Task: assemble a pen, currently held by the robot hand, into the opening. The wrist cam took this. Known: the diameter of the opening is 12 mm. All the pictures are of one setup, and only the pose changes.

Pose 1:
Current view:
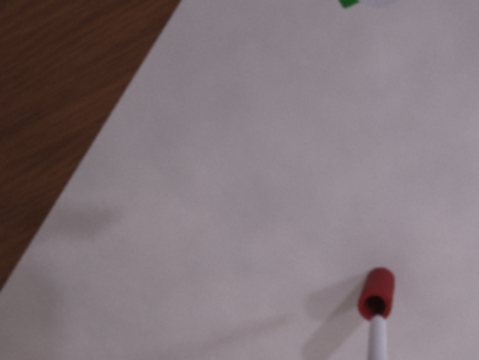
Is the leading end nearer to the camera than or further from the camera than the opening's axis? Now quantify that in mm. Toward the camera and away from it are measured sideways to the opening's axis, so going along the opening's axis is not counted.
Nearer, 2.1 mm

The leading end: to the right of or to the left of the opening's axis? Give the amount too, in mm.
Right, 2.5 mm

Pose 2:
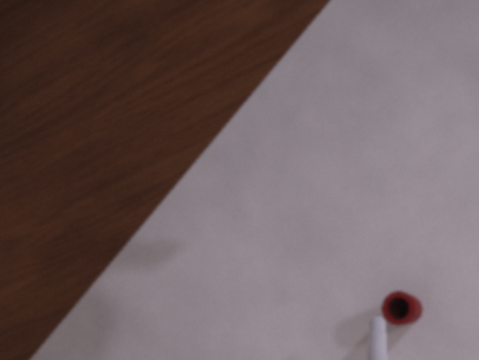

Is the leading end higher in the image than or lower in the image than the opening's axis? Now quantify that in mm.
Lower, 3.8 mm

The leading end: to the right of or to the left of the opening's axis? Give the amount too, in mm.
Left, 6.4 mm

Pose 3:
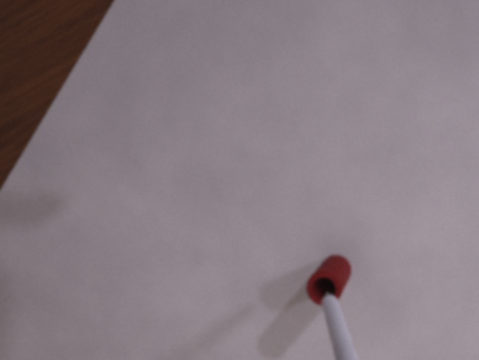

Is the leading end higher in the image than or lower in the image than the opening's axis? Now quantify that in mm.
Higher, 2.2 mm

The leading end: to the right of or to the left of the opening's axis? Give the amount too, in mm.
Right, 4.1 mm

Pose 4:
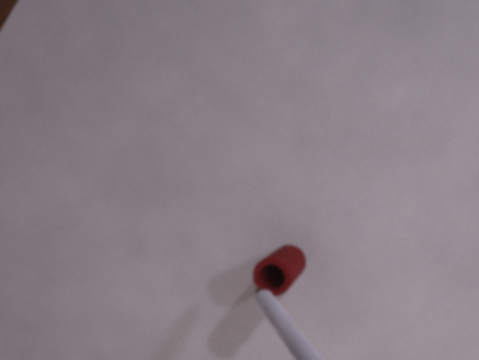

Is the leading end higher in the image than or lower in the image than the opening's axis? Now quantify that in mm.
Lower, 2.4 mm

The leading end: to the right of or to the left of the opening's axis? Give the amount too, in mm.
Left, 4.9 mm

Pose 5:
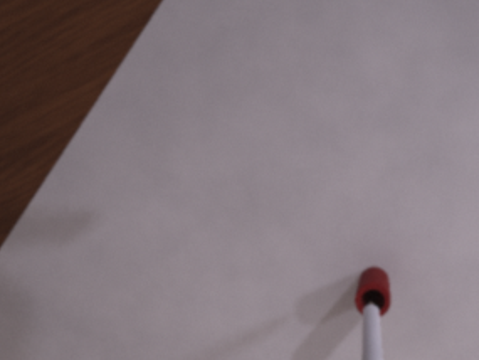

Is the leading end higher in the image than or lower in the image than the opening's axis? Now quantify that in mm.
Higher, 1.4 mm

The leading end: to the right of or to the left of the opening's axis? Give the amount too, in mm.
Left, 0.9 mm

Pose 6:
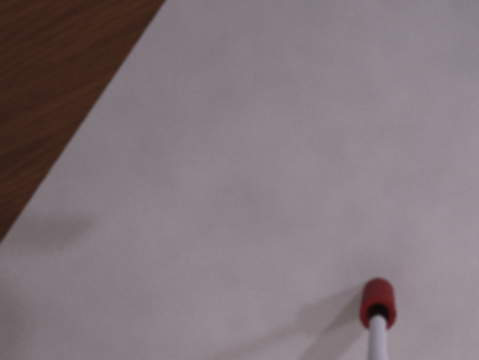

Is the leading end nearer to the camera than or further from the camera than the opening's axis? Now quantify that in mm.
0.0 mm

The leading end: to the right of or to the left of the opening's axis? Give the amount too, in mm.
0.0 mm

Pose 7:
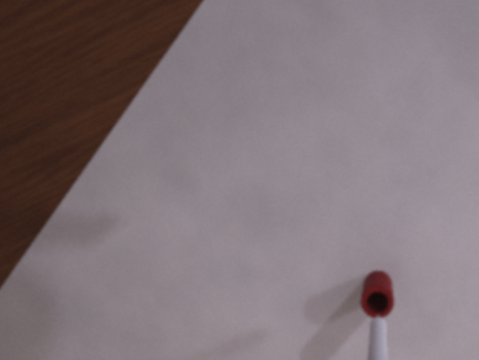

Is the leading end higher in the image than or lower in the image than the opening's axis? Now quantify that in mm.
Higher, 0.3 mm

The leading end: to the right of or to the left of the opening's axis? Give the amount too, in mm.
Right, 0.6 mm

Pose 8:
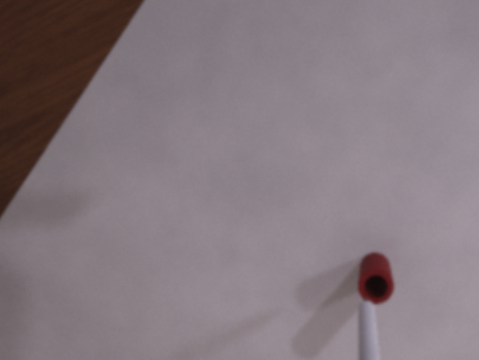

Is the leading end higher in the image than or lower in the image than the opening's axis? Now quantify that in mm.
Lower, 2.7 mm

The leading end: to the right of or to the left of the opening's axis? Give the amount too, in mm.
Left, 5.0 mm
